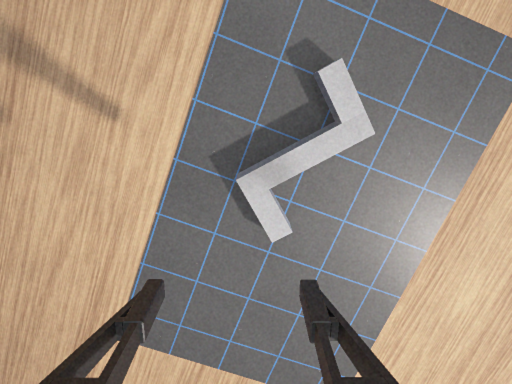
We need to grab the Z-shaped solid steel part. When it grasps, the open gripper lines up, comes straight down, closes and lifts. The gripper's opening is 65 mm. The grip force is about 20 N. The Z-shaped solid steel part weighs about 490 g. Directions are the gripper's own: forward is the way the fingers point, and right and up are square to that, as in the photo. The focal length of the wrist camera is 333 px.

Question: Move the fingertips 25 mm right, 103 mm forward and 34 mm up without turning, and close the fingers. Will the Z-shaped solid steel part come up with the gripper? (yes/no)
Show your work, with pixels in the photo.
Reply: Open fingertips: [230, 172] and [316, 172]
Their height above the table: 6 mm
Way in: clear.
The fingers overlap it by 14 mm from their tips.
Width at the pads: 47 mm
Once gripped, the pads press on it about 20° from head-on.
Weight: about 490 g
Center of mass: [302, 154], 30 mm horizontally from the middle of where it's gripped
The pads can hold that.
Answer: yes
